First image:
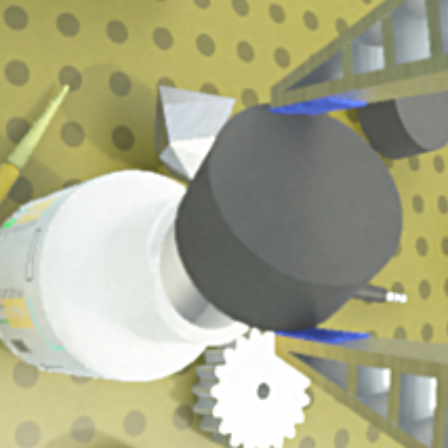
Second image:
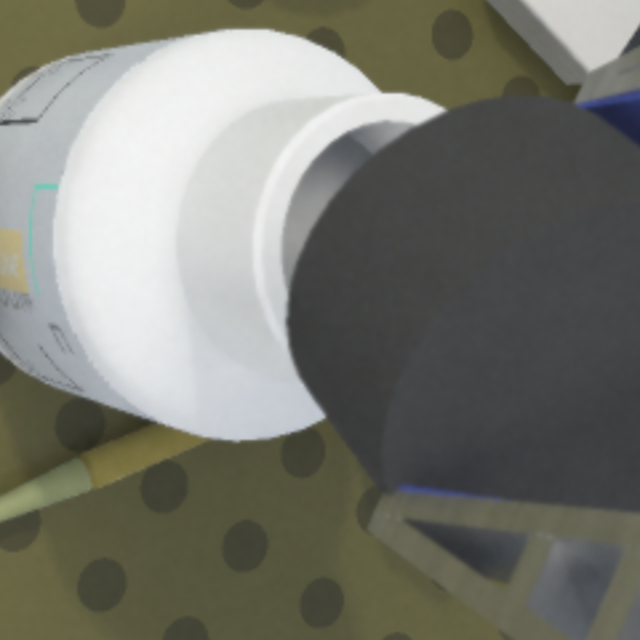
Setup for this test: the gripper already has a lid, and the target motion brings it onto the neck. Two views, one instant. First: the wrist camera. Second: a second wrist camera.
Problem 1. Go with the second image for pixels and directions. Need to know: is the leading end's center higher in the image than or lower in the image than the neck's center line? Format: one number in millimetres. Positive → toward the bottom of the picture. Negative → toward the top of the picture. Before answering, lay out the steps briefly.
Leading end at [468, 275], neck at [391, 247]
Gap along the axis ≈ 18.0 mm
Pushed straight on, it lands at [370, 264]
Its miss has a component of 19.4 px toward the bottom of the picture
Scale that way ≈ 8.64 px/mm
Offset = 19.4 / 8.64 = 2.2 mm
=> 2.2

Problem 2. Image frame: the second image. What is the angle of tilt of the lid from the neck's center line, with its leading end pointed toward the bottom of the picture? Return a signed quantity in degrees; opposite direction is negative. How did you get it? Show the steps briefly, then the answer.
Leading end at [468, 275]
20 mm back along its center line: [574, 382]
If it were straight, that would be at [604, 289]
The difference has a component of 96.8 px toward the bottom of the picture
At about 10.67 px/mm, that's 96.8 / 10.67 = 9.1 mm
Its back end leans asin(9.1 / 20) = 27° that way, so its leading end points toward the top of the picture
=> -27

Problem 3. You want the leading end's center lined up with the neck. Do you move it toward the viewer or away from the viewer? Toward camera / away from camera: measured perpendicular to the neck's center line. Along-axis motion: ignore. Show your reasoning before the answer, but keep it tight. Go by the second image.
The second image: leading end at [468, 275], neck at [391, 247]
The first image: leading end at [266, 244], neck at [213, 266]
Let g be the gap along the axis, d the offset away from the second image's camera, and s the offset downward in the second image
s ≈ 2.2 mm
In the second image it looks 8.1 mm out along the axis: 0.57 g + 0.82 d - 0.01 s = 8.1
In the first image it looks 11.9 mm out along the axis: 0.6 g - 0.72 d - 0.35 s = 11.9
Solving: g = 18.0 mm, d = -2.6 mm
=> away

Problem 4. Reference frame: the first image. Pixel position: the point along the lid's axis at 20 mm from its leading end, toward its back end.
[306, 193]

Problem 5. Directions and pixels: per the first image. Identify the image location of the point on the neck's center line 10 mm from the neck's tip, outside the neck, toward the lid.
[239, 262]

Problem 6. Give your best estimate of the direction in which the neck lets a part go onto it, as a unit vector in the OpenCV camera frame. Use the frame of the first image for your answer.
[-0.42, 0.17, 0.89]

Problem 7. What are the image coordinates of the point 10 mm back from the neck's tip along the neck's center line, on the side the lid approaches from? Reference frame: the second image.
[444, 251]

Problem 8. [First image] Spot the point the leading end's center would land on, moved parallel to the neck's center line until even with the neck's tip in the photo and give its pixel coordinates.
[216, 252]

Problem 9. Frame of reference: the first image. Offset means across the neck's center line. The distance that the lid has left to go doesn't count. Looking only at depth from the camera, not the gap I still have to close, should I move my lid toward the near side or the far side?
Toward the near side.

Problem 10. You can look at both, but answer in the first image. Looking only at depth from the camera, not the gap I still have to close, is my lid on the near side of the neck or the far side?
It's on the far side.
